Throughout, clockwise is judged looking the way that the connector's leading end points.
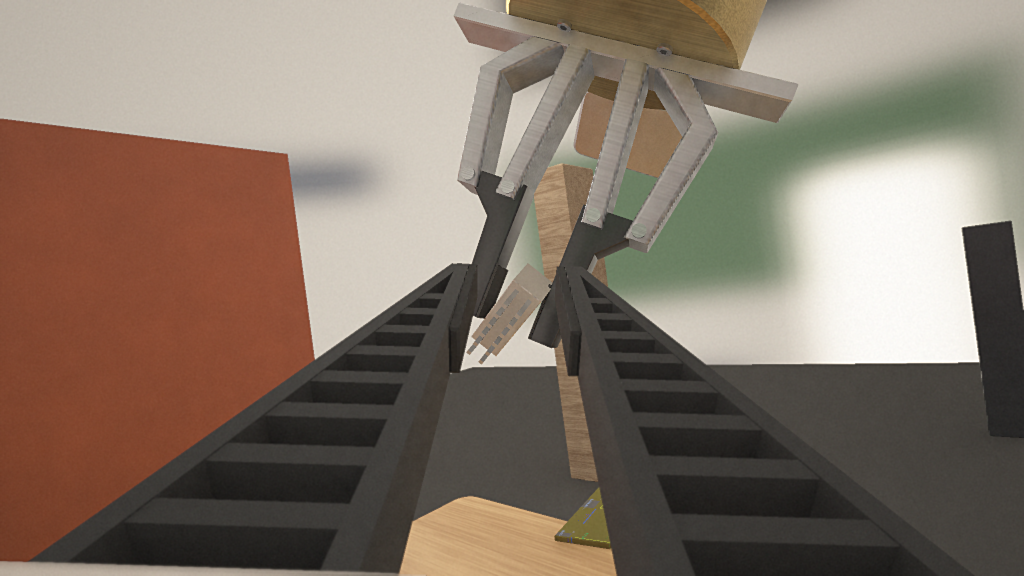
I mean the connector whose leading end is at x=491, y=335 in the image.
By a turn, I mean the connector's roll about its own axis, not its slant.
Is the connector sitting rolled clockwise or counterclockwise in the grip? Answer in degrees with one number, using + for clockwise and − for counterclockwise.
-21
